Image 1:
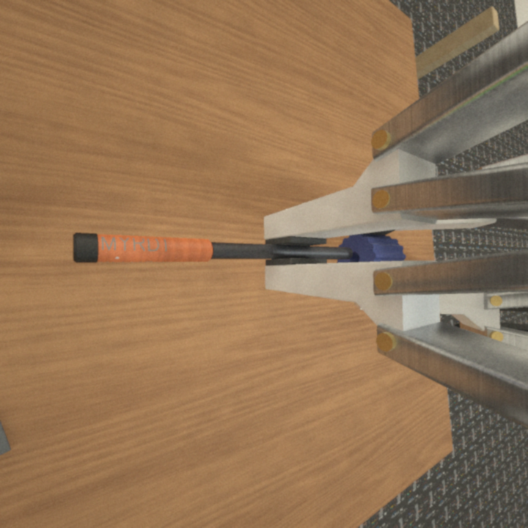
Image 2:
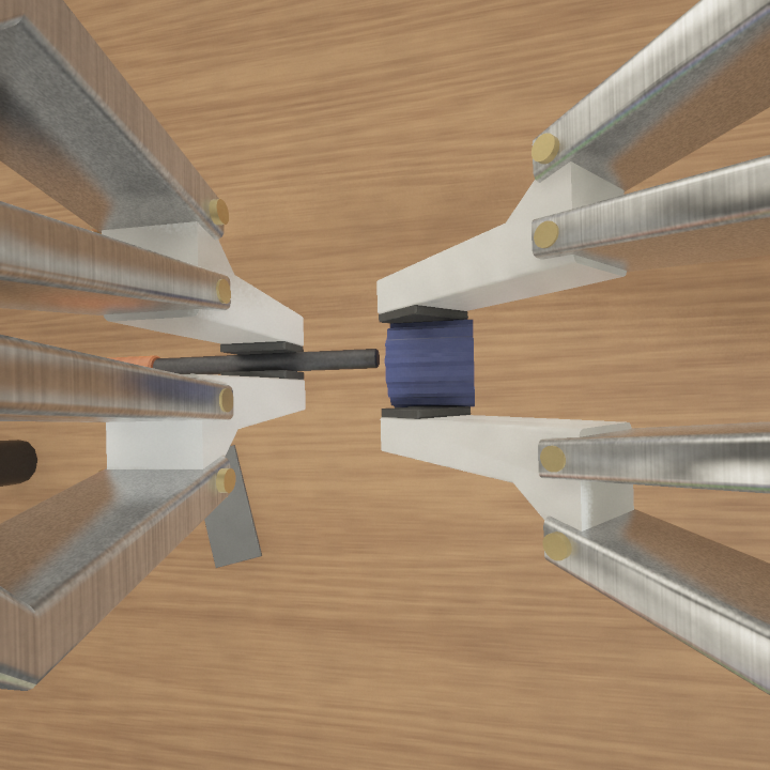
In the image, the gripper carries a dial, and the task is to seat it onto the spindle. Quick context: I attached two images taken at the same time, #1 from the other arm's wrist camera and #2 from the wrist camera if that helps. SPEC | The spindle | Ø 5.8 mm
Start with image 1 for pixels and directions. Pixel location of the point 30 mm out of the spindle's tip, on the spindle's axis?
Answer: [386, 254]
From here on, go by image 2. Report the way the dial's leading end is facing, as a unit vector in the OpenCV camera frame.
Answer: [-0.98, 0.02, 0.20]
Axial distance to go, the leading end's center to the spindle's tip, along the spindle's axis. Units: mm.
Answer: 4.3 mm
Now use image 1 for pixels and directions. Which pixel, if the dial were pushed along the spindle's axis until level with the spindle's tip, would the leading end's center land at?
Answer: [348, 258]
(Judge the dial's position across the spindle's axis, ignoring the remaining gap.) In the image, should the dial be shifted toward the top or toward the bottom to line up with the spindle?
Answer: Toward the top
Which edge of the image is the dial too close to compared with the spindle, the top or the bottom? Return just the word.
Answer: bottom
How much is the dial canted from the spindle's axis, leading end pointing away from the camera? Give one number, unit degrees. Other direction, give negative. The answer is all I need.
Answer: 2
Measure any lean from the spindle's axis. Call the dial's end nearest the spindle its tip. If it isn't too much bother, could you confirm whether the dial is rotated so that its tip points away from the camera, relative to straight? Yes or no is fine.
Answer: Yes
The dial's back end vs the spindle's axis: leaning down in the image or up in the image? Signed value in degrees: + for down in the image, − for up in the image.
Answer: 0
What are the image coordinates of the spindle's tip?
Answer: [348, 253]
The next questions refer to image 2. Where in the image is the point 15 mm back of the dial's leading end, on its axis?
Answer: [445, 363]
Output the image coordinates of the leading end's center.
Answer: [393, 365]
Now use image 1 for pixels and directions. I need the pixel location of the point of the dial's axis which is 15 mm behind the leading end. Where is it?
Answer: [374, 258]
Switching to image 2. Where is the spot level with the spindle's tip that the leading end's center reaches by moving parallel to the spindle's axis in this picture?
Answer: [378, 366]
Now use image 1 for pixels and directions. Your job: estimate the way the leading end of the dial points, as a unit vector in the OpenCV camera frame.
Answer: [-0.84, 0.00, -0.54]
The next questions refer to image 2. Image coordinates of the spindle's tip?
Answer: [378, 358]
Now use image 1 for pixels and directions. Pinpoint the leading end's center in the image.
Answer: [354, 258]
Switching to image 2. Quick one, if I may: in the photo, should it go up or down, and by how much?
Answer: Up, 2.3 mm
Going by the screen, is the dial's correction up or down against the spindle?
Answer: The correction is up on the screen.
